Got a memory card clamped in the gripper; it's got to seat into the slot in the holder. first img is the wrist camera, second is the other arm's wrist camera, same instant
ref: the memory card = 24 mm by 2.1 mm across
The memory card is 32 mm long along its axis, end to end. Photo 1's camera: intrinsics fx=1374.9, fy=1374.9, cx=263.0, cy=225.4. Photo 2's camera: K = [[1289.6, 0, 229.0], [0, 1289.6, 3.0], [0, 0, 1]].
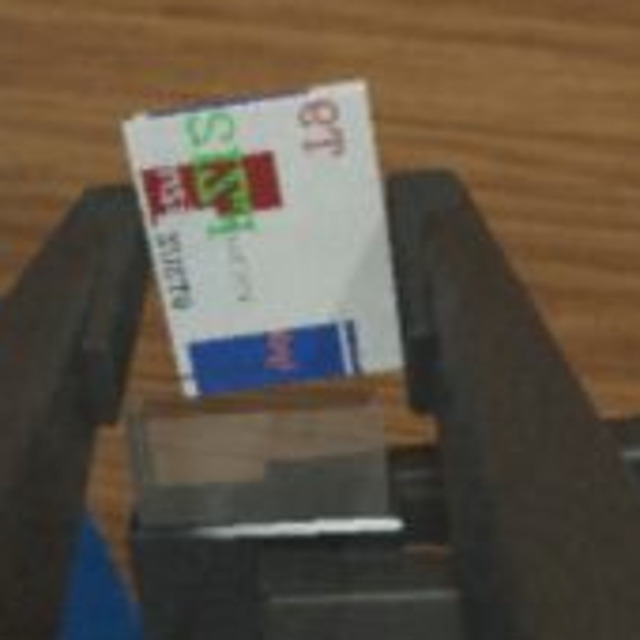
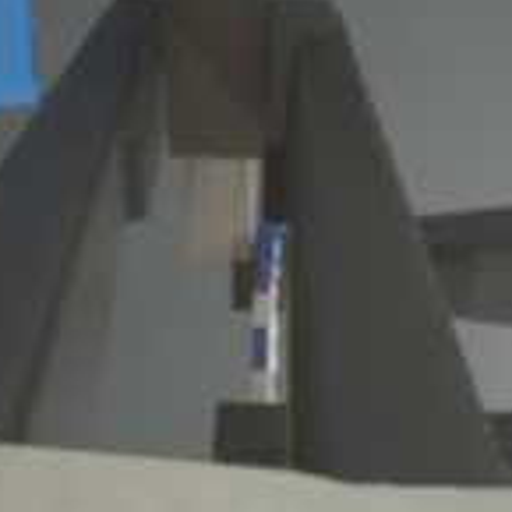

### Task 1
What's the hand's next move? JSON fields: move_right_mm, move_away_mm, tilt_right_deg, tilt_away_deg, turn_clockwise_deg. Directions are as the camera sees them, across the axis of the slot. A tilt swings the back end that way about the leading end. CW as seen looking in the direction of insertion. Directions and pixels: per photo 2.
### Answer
{"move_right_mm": -4.8, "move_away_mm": 5.7, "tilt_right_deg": 0, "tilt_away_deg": -4, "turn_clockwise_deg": 1}
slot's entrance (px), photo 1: (253, 403)
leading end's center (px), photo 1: (296, 378)
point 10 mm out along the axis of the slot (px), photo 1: (244, 326)
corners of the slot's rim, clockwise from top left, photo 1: (142, 399), (367, 387), (368, 406), (137, 419)
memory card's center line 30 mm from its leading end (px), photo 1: (246, 121)
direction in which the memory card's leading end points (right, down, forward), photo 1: [0.17, 0.89, 0.42]
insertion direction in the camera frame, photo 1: [0.10, 0.90, 0.43]
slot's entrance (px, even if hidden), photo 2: (224, 180)
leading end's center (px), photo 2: (265, 251)
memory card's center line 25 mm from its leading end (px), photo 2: (264, 394)
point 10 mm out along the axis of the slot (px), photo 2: (225, 246)
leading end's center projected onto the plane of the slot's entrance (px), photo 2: (265, 209)
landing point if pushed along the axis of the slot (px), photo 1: (300, 425)
